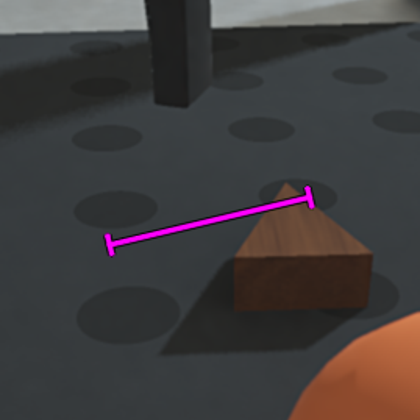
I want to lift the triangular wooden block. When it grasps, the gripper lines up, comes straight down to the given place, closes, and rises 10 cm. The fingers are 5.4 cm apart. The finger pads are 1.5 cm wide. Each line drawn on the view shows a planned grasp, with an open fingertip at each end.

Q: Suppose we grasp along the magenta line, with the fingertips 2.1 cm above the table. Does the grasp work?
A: No
